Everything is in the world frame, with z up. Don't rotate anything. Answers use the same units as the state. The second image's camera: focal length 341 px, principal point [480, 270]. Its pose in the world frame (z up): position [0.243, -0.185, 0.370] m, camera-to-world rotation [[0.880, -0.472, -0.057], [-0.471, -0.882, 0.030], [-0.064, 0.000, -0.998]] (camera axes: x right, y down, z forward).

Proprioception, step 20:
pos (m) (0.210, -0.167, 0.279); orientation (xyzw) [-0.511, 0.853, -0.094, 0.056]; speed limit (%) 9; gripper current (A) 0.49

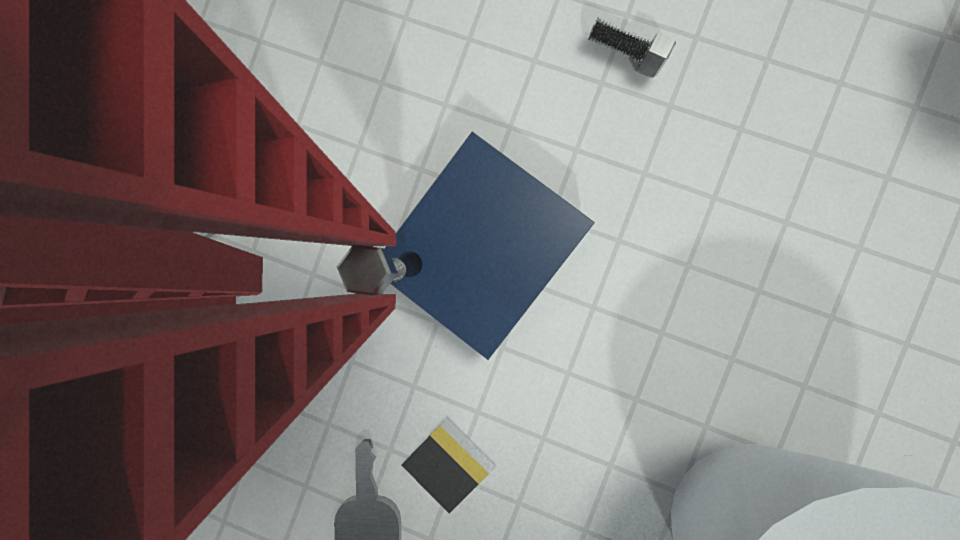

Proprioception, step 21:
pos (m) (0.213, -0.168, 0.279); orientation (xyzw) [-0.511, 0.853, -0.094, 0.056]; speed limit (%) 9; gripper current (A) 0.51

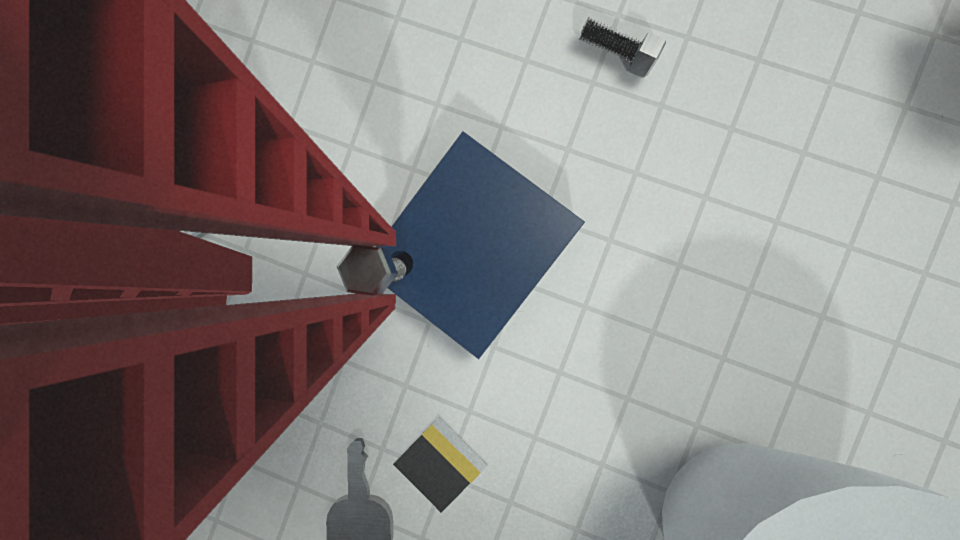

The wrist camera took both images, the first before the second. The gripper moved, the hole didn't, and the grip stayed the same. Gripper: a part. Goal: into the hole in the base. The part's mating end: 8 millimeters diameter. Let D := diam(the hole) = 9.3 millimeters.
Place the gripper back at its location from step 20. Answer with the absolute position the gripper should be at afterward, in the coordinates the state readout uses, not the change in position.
(0.210, -0.167, 0.279)

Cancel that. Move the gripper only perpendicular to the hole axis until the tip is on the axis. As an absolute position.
(0.214, -0.166, 0.279)
